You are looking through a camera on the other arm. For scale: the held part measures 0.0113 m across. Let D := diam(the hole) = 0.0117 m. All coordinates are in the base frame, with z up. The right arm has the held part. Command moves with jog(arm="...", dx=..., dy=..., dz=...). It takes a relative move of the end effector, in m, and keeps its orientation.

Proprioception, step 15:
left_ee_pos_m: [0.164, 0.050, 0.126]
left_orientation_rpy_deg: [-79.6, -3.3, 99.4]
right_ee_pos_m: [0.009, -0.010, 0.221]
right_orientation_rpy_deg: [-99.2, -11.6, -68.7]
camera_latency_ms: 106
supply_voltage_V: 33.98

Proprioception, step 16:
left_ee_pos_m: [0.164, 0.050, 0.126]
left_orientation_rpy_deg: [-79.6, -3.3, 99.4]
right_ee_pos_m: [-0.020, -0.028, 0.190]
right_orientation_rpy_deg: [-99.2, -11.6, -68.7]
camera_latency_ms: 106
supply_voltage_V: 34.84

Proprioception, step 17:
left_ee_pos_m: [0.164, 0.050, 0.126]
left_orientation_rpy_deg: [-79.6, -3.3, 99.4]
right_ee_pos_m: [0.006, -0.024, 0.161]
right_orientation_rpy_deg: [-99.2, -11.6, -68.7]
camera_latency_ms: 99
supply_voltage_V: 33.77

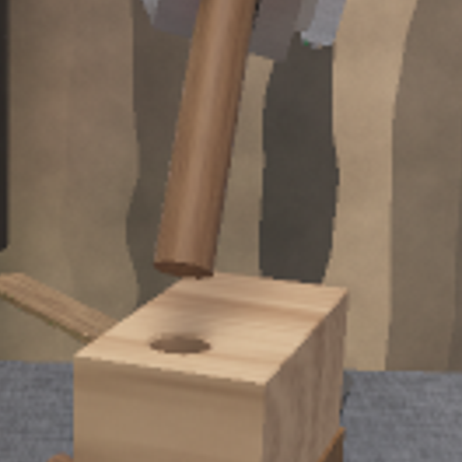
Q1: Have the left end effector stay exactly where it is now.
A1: jog(arm="left", dx=0.000, dy=0.000, dz=0.000)
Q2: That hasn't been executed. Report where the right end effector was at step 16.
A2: [-0.020, -0.028, 0.190]
